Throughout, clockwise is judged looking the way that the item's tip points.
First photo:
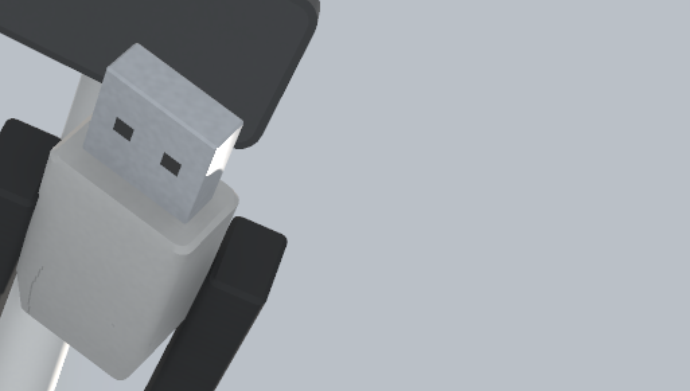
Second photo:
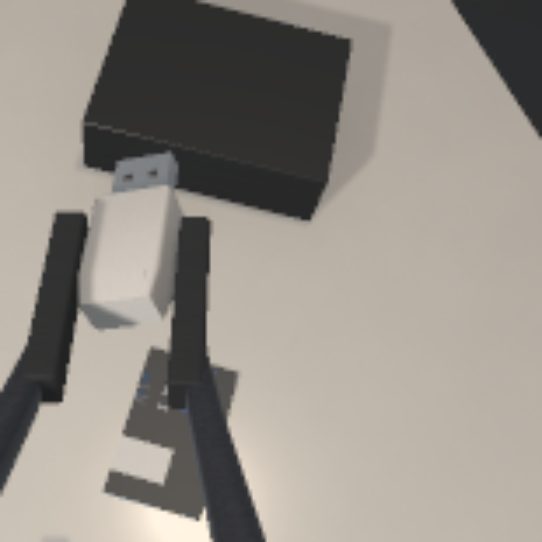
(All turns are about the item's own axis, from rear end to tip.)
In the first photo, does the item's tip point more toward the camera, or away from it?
Toward
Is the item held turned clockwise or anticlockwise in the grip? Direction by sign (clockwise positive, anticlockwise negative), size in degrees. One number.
-18
